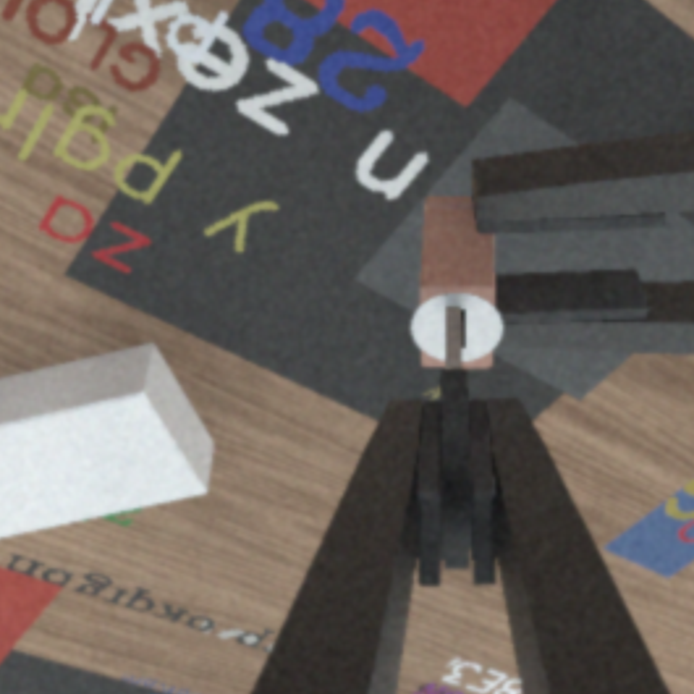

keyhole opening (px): (457, 328)
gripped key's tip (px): (453, 311)
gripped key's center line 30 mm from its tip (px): (455, 479)
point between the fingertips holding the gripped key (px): (455, 437)
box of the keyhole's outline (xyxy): [448, 308, 466, 347]
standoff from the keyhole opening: 0.2 mm
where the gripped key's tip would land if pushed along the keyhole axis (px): (453, 311)

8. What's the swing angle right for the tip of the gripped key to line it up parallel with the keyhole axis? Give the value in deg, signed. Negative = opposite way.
1

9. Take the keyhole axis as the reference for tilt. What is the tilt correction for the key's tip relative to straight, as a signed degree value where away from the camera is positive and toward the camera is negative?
+2°

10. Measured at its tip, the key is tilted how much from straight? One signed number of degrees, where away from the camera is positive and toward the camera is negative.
-2°

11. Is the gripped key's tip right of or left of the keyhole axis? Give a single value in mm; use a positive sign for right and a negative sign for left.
-0.6

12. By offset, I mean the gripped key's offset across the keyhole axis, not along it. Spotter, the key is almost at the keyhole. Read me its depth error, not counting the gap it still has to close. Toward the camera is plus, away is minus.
+3.2 mm

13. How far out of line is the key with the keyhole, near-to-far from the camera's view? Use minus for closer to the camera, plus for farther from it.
-3.2 mm
